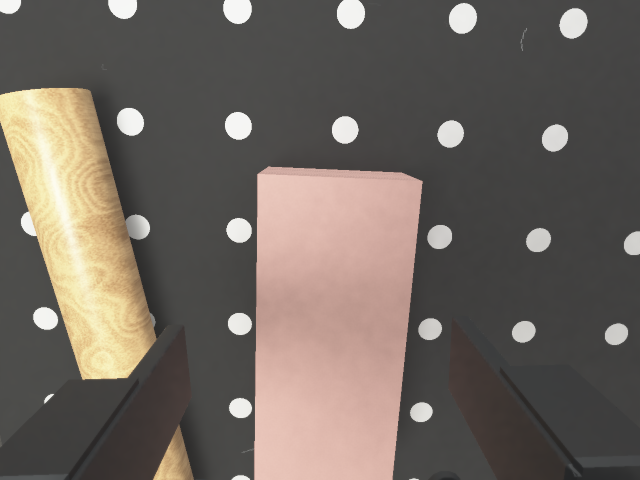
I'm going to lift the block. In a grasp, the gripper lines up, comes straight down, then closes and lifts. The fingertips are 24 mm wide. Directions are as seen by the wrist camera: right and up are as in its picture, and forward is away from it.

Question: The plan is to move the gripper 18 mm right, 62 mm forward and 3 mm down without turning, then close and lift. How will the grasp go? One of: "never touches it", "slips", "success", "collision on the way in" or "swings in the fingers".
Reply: collision on the way in
